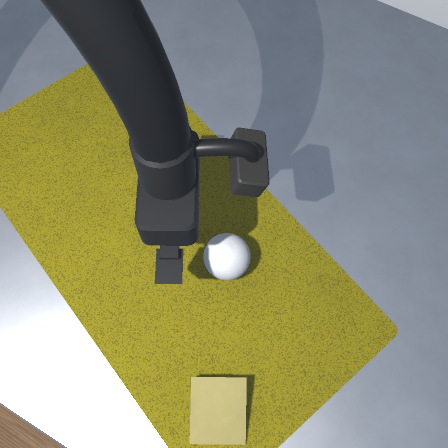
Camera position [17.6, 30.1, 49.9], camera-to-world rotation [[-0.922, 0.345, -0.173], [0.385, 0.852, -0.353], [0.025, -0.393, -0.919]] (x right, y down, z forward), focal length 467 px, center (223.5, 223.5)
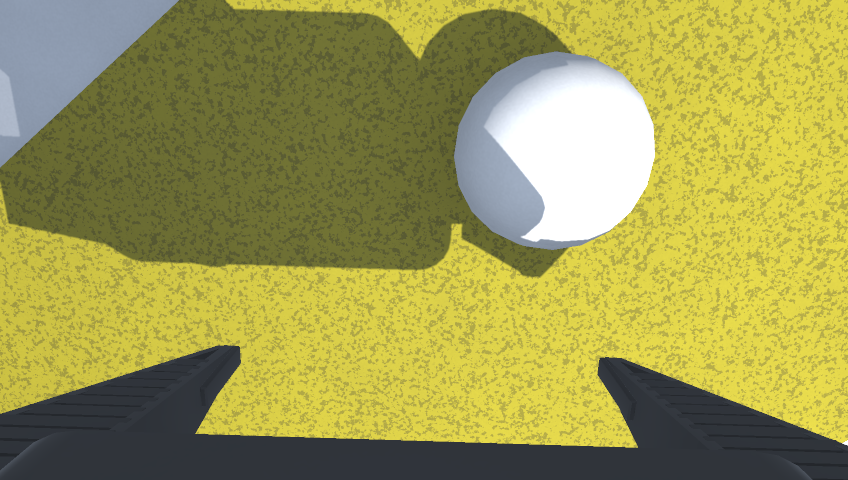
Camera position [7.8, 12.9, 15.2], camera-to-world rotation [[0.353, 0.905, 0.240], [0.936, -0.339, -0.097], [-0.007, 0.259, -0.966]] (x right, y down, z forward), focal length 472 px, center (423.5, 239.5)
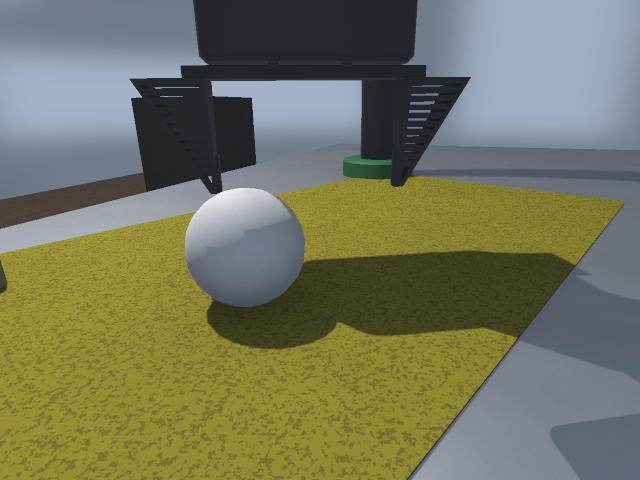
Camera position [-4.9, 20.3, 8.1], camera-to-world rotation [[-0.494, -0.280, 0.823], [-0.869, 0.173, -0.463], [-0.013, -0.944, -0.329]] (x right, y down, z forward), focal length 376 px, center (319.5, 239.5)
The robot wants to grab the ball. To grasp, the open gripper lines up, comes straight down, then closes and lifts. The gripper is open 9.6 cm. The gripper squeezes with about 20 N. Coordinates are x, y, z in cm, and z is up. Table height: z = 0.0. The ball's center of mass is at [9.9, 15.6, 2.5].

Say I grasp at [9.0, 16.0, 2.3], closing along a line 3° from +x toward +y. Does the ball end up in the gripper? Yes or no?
Yes
